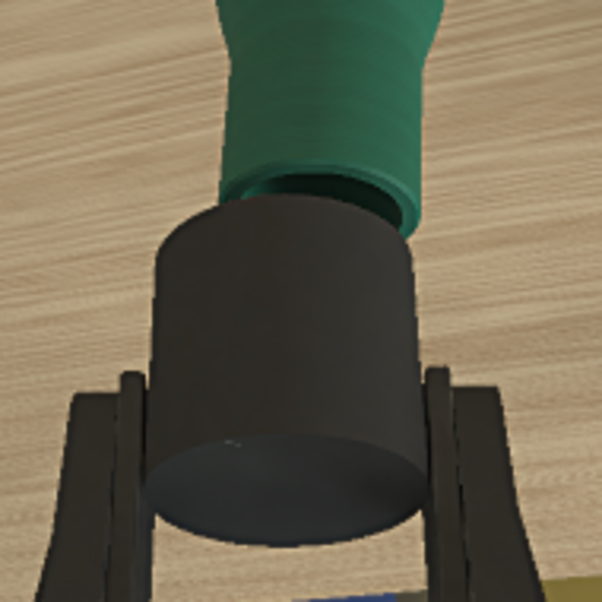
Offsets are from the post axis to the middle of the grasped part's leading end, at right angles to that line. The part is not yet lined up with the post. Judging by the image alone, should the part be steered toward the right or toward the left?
Toward the right
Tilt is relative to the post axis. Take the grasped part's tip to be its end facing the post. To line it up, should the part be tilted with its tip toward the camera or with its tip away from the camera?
Tilt it 5° with its tip toward the camera.
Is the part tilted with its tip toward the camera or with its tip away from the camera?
It's tilted 5° with its tip away from the camera.
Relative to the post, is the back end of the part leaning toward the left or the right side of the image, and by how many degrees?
Toward the right side, 4 degrees
